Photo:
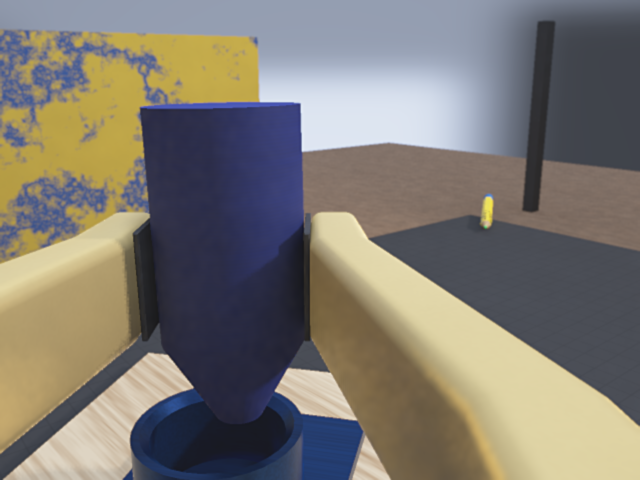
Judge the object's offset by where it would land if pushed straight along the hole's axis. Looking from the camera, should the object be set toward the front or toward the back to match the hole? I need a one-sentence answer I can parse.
It should be set toward the back.

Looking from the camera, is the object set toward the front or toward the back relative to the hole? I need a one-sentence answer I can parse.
It is set toward the front.

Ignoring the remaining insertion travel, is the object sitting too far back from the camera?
No.

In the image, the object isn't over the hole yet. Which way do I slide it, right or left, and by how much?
Left, 5.0 mm

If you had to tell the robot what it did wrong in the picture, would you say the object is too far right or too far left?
I'd say it's too far right.
